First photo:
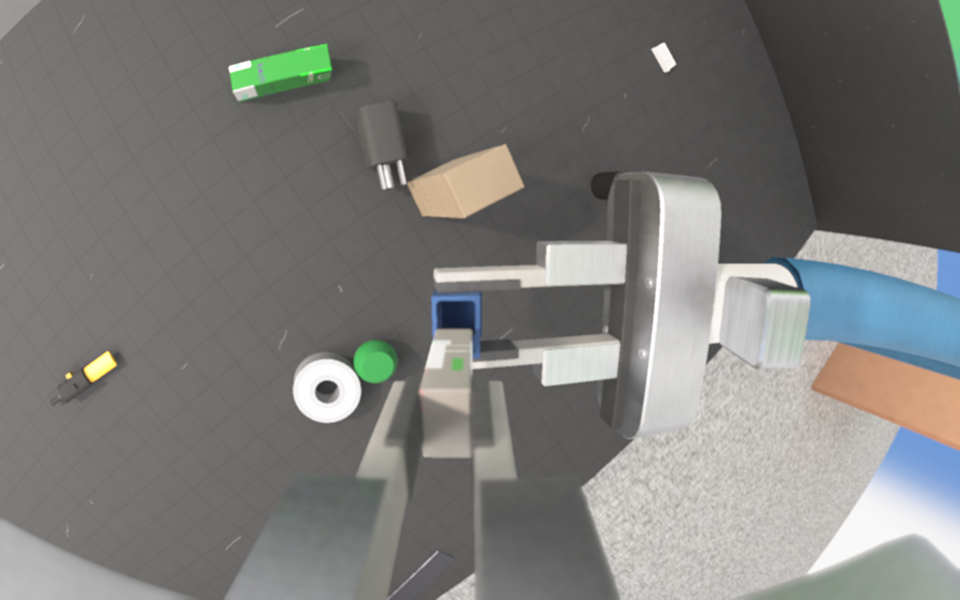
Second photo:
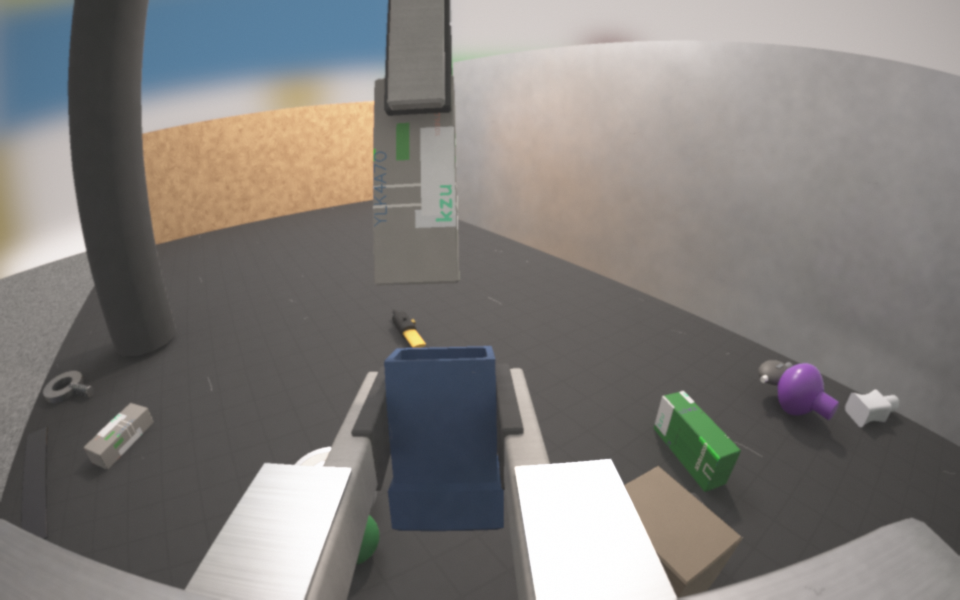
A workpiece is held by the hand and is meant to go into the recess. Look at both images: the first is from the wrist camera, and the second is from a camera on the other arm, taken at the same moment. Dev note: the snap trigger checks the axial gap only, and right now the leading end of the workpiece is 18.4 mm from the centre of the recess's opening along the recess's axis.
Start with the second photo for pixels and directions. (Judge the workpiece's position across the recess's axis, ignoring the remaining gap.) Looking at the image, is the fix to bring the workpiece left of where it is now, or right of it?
The fix is to bring it right.
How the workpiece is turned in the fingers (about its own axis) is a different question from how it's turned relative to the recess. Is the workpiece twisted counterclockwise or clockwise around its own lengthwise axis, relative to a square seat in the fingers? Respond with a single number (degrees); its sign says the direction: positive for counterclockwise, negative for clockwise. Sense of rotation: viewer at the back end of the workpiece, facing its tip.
0
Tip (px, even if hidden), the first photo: (454, 355)
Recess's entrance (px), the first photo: (456, 328)
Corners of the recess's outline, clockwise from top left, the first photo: (435, 300), (475, 300), (475, 354), (437, 355)
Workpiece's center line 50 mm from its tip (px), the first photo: (447, 416)
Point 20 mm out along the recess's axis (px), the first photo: (454, 343)
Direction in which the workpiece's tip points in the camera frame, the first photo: [-0.01, -0.24, 0.97]
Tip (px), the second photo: (418, 284)
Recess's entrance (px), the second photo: (441, 353)
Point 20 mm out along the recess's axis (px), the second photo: (439, 277)
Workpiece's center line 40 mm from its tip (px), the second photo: (416, 135)
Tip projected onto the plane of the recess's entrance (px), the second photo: (421, 353)
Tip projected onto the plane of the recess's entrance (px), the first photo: (456, 340)
